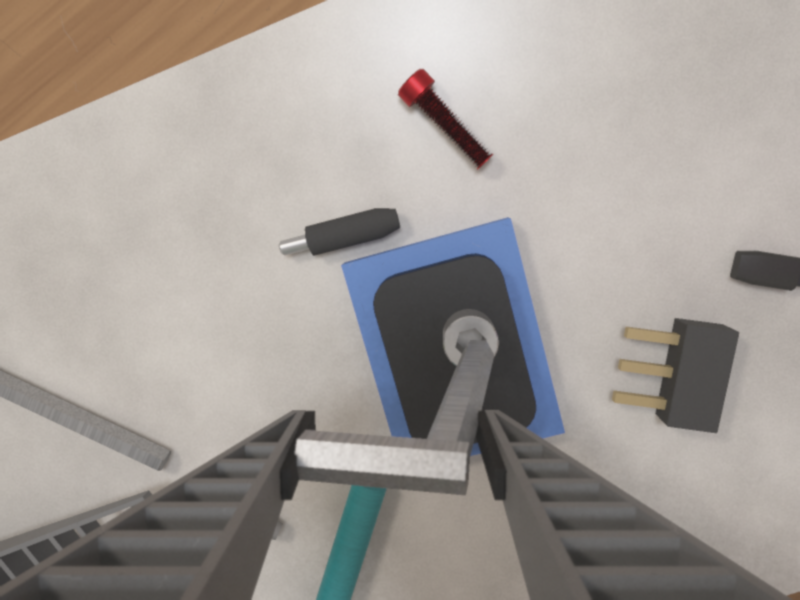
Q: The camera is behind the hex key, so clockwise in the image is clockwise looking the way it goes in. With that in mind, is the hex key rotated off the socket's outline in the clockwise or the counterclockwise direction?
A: It's rotated off in the clockwise direction.
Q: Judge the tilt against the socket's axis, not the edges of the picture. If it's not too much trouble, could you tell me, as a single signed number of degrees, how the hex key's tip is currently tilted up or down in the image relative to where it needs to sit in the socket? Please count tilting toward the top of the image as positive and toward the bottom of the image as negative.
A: +2°
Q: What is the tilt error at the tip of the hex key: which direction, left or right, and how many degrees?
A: Right, 9°
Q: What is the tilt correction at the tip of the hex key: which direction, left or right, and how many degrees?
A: Left, 9°
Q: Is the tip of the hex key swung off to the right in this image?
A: Yes.
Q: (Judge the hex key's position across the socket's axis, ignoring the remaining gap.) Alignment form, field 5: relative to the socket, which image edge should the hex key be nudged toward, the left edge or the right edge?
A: Left edge
